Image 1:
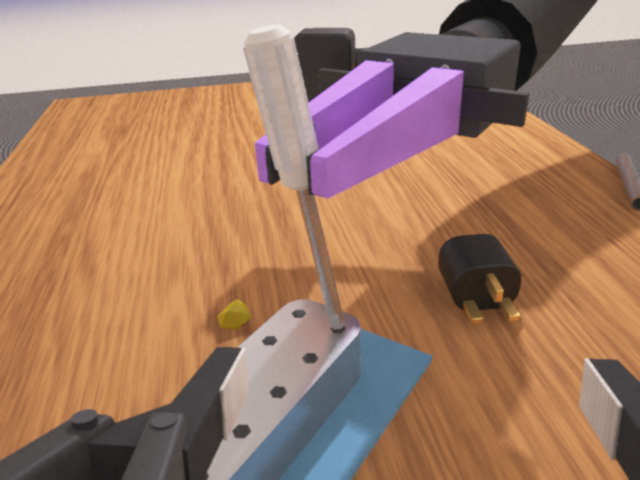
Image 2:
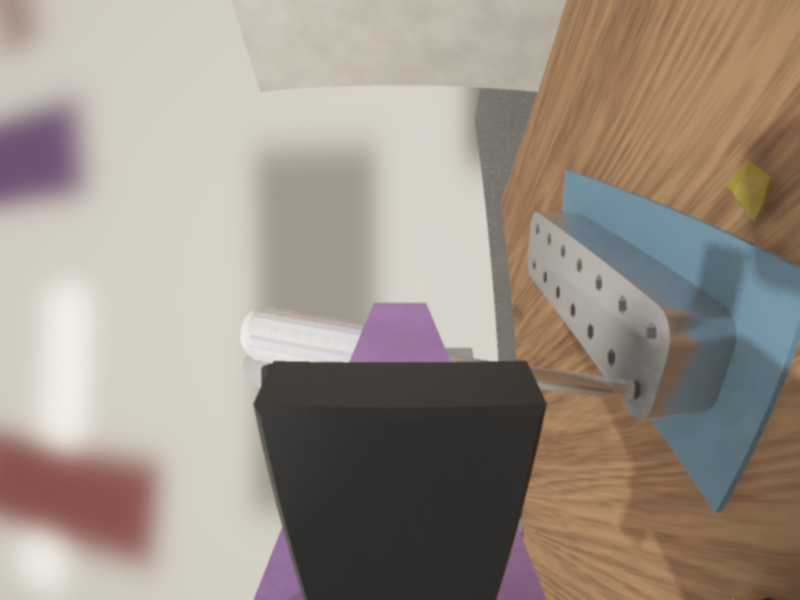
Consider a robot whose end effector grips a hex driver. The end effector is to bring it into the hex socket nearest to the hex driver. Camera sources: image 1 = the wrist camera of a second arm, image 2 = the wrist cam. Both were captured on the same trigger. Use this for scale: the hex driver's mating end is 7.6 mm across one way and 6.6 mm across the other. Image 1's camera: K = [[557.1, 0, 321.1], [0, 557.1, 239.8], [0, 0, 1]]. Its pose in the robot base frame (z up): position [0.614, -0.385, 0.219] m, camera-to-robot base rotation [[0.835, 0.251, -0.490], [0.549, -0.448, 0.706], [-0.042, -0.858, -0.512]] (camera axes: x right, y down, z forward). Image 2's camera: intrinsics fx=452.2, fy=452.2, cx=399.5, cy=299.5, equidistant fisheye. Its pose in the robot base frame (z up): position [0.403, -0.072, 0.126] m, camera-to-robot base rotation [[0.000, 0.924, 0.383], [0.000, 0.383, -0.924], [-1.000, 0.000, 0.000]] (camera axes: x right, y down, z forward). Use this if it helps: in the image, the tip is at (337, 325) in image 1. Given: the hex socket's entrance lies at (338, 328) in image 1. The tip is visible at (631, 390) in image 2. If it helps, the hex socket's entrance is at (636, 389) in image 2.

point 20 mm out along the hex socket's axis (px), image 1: (337, 296)
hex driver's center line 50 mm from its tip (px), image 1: (317, 242)
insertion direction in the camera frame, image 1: [0.04, 0.86, 0.51]
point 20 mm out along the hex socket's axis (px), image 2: (590, 393)
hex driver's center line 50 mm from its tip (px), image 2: (508, 374)
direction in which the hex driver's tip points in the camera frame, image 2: [0.99, 0.16, -0.03]
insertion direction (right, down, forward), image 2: [1.00, 0.00, 0.00]
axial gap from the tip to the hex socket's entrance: 2.1 mm
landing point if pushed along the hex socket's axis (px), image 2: (636, 389)
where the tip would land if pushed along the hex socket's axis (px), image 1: (338, 328)
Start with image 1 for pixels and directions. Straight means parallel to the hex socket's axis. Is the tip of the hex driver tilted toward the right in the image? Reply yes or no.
yes
